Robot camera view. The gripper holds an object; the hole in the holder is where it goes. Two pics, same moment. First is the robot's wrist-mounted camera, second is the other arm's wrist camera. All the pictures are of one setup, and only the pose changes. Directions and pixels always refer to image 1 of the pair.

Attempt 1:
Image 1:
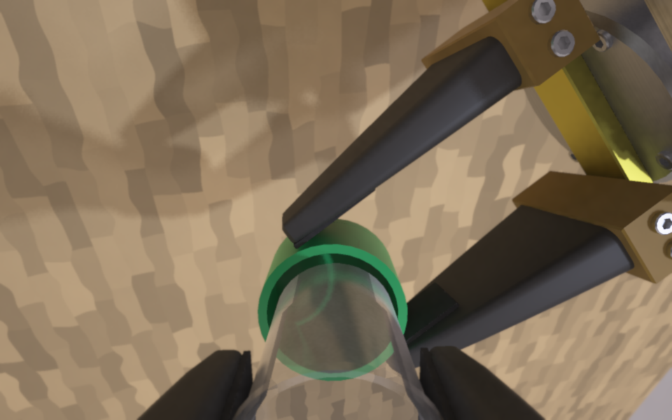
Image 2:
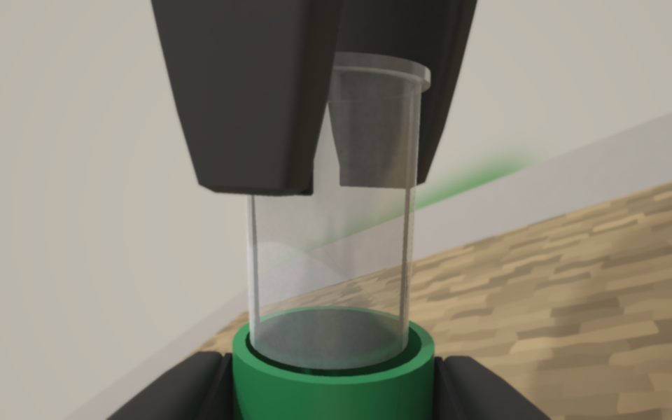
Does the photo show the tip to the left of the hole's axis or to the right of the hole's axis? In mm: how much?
Right, 0.6 mm
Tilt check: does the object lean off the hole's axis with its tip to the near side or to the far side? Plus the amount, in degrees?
0°
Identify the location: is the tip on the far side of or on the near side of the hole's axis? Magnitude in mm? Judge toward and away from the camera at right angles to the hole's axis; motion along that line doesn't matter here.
Far side, 0.7 mm
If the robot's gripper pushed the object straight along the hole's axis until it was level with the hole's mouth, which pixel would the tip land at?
[334, 317]

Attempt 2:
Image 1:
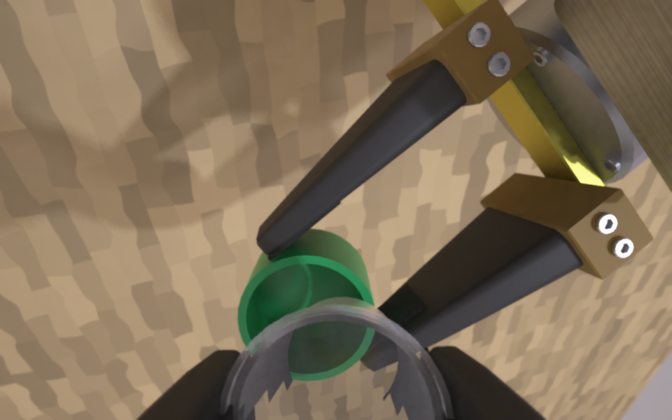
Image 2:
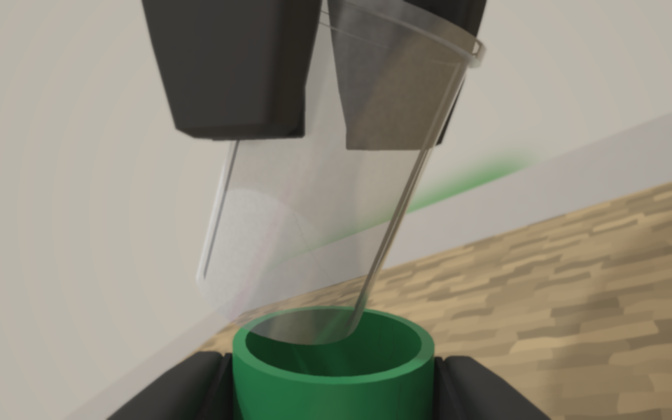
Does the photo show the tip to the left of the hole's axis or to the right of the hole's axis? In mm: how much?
Right, 9.8 mm
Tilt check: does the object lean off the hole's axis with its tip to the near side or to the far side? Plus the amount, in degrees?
Far side, 21°
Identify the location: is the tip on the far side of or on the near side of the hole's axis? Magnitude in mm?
Far side, 4.4 mm
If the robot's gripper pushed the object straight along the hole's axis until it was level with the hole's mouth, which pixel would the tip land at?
[341, 335]

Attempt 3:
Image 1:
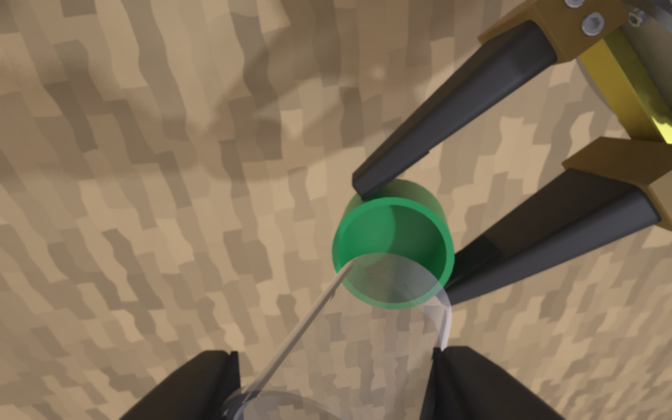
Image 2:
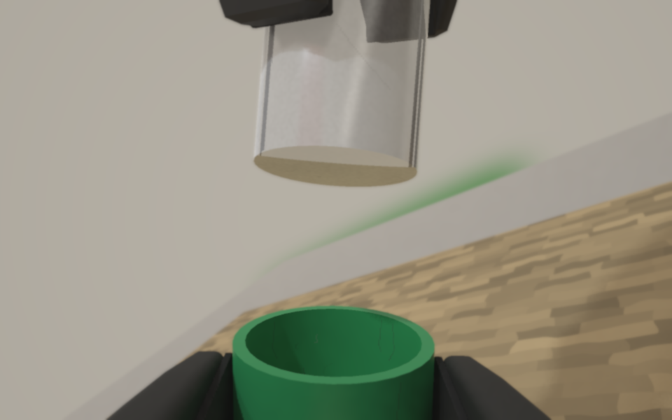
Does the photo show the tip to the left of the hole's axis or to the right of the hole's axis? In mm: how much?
Right, 0.1 mm
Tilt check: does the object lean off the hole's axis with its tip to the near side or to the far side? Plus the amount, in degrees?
Near side, 6°
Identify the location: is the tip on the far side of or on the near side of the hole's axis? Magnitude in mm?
0.0 mm
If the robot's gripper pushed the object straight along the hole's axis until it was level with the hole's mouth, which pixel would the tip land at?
[391, 255]

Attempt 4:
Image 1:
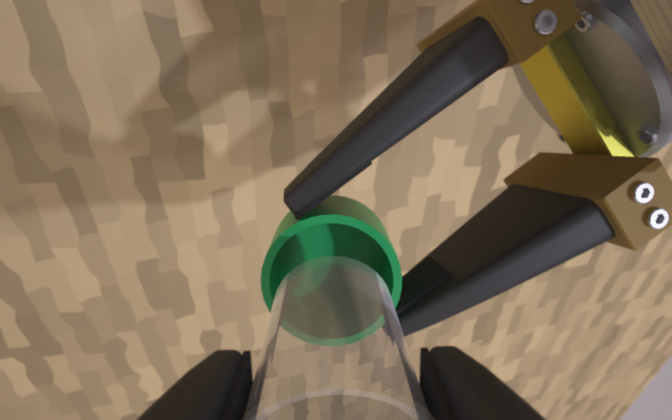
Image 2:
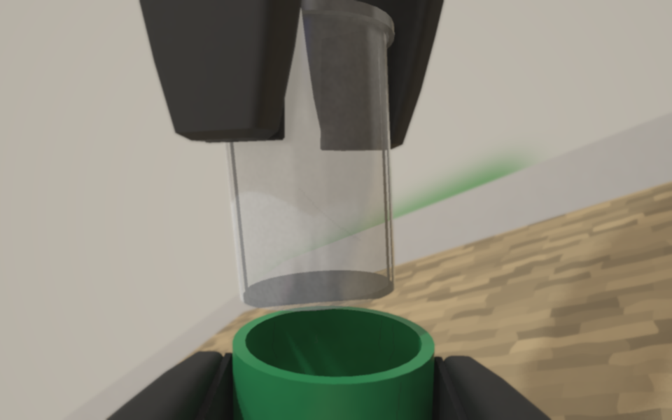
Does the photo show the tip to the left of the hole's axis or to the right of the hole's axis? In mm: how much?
Right, 0.3 mm
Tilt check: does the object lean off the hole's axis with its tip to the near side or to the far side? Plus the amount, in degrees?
Near side, 5°
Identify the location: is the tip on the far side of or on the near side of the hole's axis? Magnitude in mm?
Far side, 3.6 mm
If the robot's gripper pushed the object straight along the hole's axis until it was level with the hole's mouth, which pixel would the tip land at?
[332, 295]
